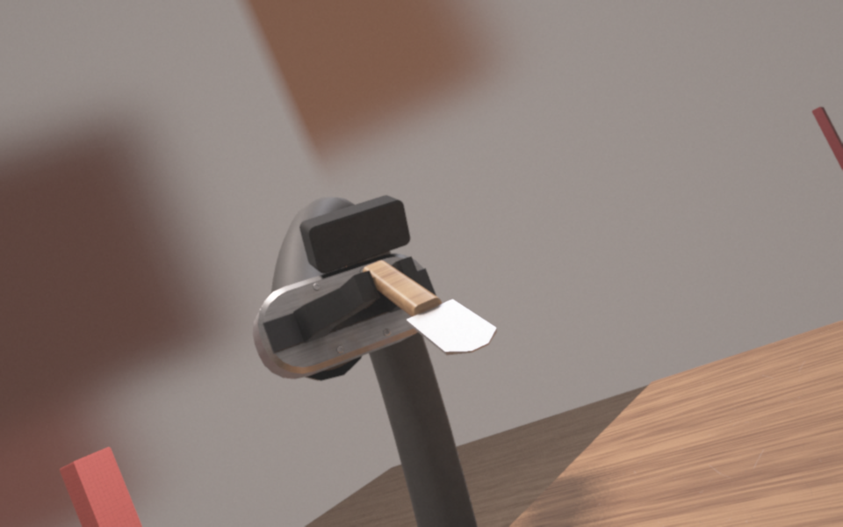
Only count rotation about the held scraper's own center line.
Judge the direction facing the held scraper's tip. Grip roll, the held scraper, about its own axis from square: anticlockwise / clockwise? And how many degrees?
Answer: Anticlockwise, 6°
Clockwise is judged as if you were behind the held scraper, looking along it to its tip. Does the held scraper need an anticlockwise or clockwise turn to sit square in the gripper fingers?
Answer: Anticlockwise
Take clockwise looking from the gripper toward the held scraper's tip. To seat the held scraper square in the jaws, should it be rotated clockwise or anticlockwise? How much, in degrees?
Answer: Anticlockwise, 6°
